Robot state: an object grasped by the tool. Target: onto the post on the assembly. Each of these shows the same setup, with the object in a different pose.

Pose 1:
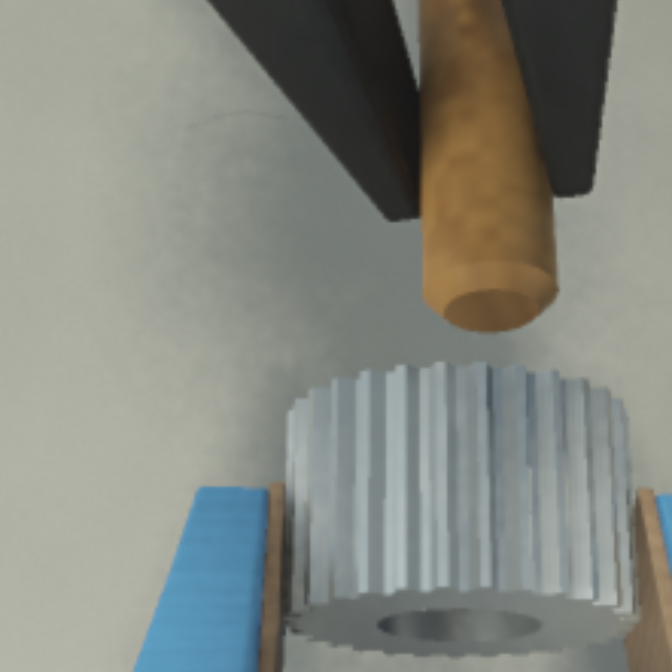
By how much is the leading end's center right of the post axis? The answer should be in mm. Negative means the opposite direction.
-3.2
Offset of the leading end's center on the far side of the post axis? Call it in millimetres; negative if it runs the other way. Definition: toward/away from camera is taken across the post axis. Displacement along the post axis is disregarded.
-0.4
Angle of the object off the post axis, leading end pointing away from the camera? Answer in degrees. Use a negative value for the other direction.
-5
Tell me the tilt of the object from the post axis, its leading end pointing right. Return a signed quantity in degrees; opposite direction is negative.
1
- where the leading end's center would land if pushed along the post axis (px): [453, 310]
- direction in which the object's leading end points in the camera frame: [0.02, -0.92, 0.38]
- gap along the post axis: 10.2 mm

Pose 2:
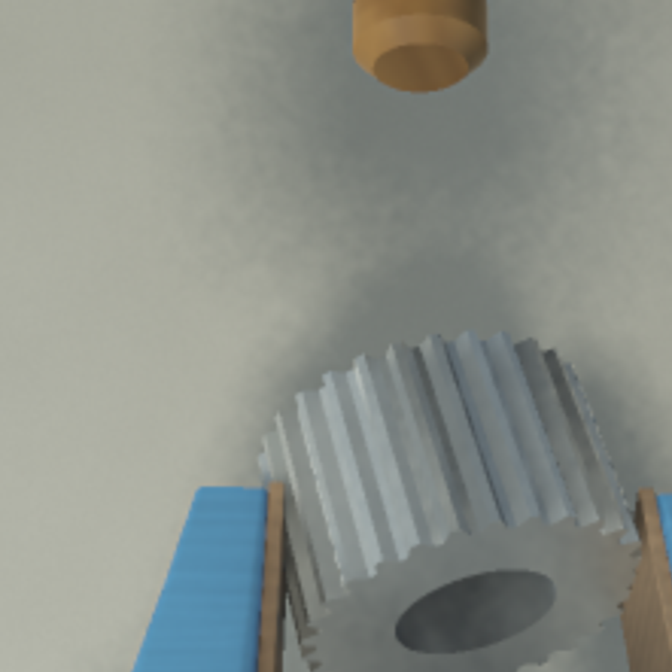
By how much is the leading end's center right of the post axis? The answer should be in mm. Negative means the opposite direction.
-0.2
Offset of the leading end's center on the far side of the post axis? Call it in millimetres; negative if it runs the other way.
9.4
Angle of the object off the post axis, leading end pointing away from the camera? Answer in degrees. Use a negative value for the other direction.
15
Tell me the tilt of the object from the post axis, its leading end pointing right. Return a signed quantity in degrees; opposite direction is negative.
-14
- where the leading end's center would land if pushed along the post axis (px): [418, 121]
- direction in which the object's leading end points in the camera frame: [-0.22, -0.77, 0.60]
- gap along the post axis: 29.8 mm

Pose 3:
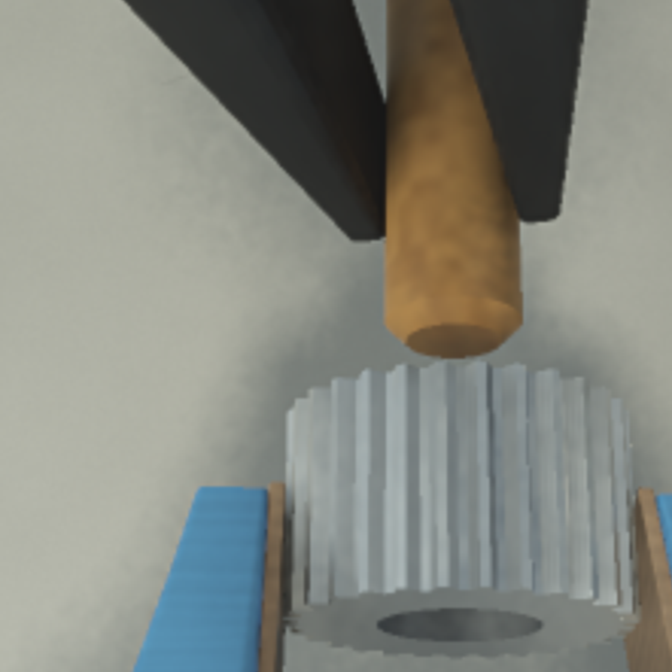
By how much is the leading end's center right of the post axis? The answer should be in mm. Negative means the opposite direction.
0.1
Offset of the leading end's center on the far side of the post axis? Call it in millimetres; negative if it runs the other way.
0.1
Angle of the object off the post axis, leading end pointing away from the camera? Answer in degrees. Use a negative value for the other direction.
0
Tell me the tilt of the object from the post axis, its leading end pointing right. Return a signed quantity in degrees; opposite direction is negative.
0
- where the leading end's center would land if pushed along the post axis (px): [455, 341]
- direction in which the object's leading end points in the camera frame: [0.02, -0.92, 0.39]
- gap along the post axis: 6.9 mm
